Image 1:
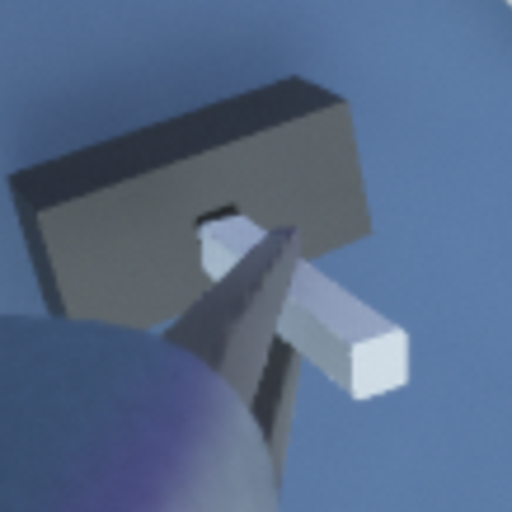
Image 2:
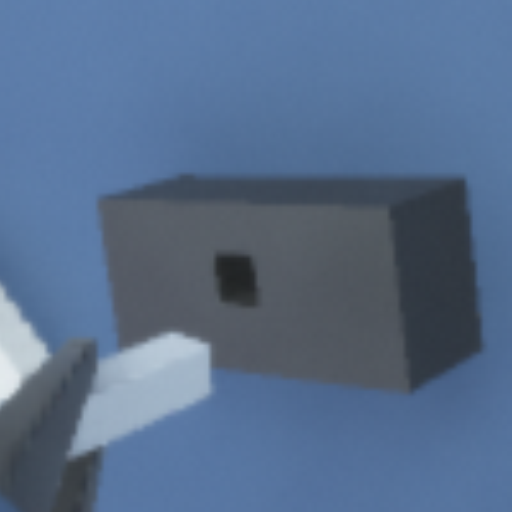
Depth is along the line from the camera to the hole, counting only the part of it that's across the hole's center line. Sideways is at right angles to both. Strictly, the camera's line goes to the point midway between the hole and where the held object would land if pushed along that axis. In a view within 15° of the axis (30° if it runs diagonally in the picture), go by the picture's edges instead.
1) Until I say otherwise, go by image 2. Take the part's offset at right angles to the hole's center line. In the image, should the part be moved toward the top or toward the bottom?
Top
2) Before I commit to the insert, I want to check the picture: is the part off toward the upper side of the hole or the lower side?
It's off toward the lower side in the picture.
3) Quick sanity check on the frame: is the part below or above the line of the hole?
Below
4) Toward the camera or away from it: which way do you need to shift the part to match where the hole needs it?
Away
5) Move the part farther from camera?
Yes
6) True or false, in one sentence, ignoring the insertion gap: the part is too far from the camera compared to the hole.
False, it is not too far from the camera.
